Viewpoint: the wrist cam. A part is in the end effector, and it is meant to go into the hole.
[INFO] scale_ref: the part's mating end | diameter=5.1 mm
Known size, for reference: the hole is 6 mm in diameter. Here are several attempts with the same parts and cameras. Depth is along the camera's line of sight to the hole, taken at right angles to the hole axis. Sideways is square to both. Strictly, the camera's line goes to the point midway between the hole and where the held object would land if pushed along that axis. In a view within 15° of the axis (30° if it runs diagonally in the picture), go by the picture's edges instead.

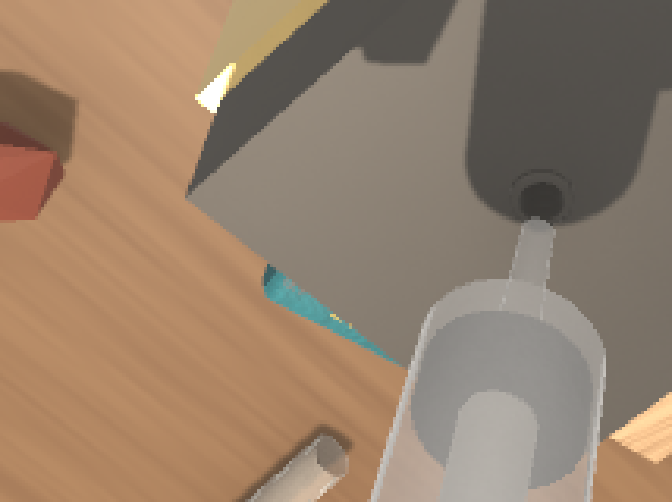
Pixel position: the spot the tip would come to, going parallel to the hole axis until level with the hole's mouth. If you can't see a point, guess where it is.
[538, 228]

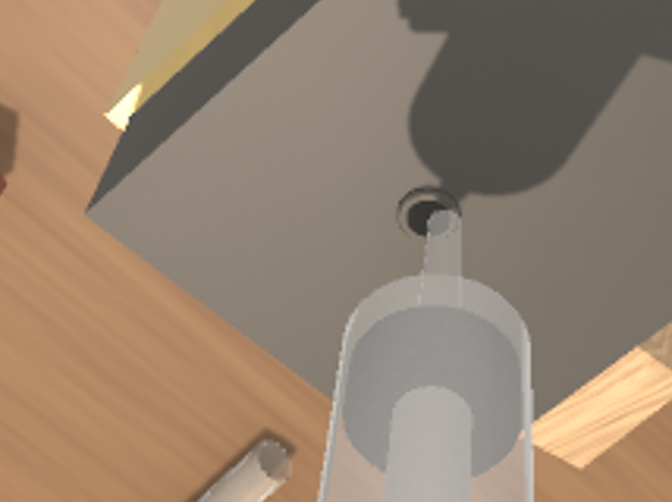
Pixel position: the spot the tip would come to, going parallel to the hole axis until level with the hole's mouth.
[445, 206]

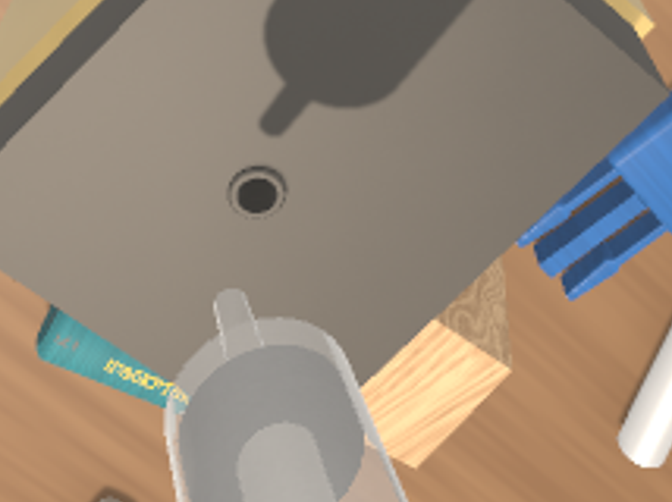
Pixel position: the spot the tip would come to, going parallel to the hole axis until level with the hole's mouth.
[237, 198]

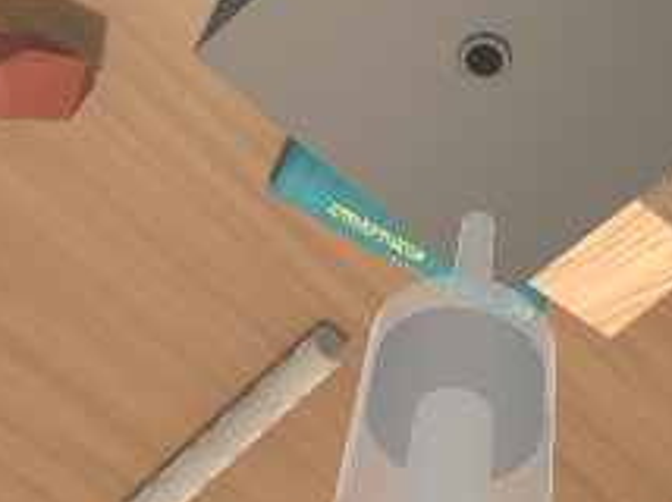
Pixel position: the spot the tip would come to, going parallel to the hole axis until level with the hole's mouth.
[489, 68]

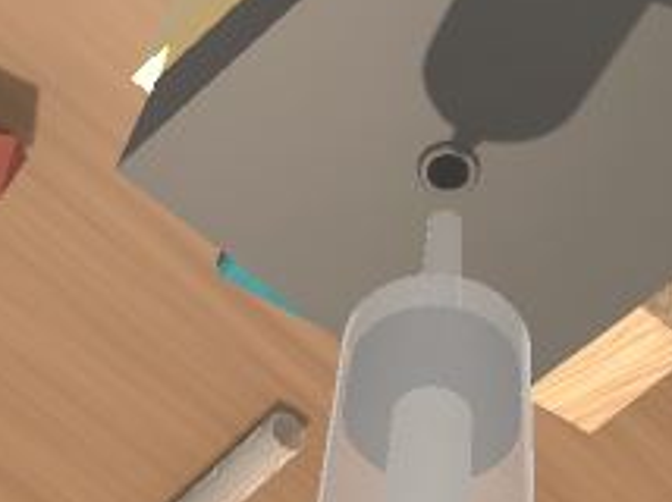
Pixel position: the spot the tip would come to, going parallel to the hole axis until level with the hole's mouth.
[448, 172]

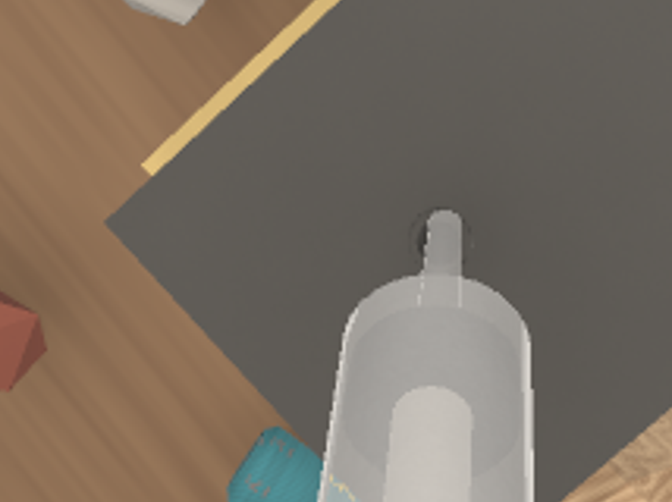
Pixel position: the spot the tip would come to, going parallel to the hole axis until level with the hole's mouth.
[446, 219]
